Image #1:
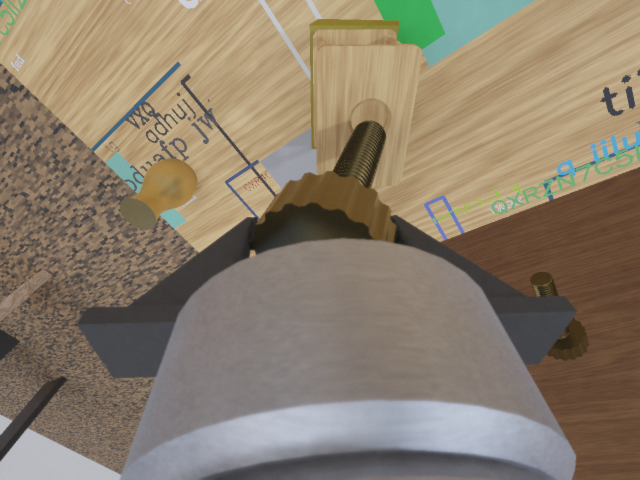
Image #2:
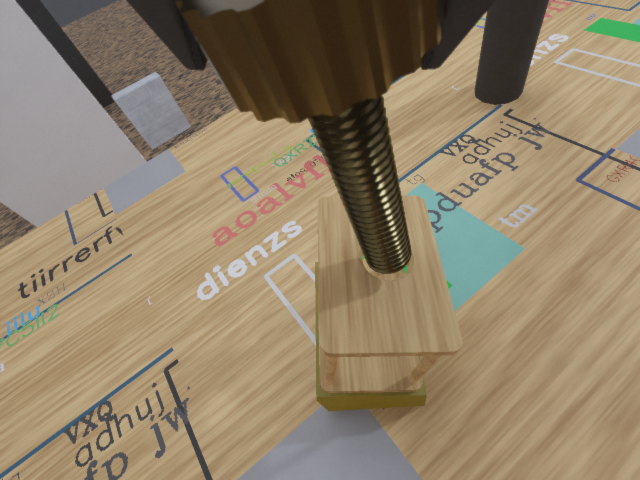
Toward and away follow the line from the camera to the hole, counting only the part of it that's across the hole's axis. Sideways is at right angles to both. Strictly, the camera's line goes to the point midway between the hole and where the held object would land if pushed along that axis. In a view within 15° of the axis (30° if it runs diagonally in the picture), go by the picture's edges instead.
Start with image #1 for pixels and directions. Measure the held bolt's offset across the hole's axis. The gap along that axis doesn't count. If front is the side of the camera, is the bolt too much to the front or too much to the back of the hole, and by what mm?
Too much to the back, 4 mm.

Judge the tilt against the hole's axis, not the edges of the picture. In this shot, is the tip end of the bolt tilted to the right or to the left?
It's tilted to the right.

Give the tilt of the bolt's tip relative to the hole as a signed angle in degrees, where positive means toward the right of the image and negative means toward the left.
+16°

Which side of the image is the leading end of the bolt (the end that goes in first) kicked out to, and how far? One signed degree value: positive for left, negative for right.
-16°

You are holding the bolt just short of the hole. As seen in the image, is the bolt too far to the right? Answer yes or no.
No

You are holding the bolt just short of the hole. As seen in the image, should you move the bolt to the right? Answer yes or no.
Yes
